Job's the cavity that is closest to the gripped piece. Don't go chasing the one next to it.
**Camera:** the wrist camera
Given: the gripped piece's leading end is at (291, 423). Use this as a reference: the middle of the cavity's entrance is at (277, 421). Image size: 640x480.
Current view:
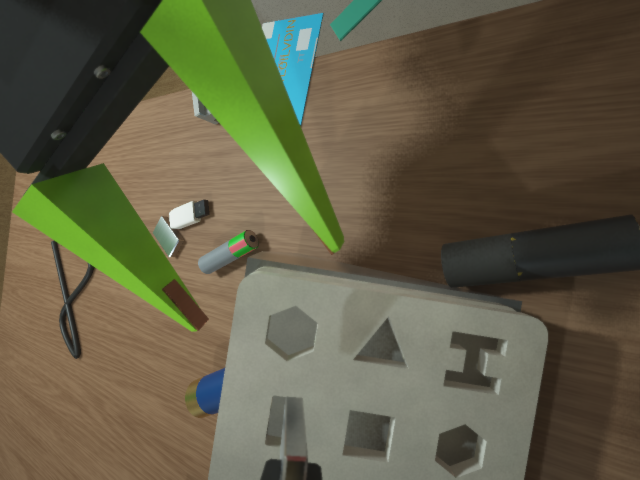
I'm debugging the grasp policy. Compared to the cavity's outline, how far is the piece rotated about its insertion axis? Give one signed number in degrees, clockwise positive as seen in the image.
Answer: -3°

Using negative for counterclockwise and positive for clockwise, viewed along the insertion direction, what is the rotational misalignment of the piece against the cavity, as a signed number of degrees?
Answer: -3°

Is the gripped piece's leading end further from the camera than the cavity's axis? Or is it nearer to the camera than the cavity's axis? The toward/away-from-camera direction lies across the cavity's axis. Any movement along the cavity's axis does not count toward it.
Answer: Nearer

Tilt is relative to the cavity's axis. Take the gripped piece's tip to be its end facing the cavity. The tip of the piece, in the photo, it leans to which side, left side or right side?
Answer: left

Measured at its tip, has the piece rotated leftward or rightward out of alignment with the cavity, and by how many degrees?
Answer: Leftward, 4°

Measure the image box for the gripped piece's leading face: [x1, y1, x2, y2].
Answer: [282, 397, 301, 448]

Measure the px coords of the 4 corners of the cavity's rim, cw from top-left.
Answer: (272, 395), (290, 397), (282, 448), (264, 445)

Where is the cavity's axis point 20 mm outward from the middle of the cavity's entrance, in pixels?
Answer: (270, 453)

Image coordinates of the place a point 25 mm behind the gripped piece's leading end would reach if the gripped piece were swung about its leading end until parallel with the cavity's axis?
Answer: (285, 472)

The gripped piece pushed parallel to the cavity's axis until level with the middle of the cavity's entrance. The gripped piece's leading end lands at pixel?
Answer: (294, 401)
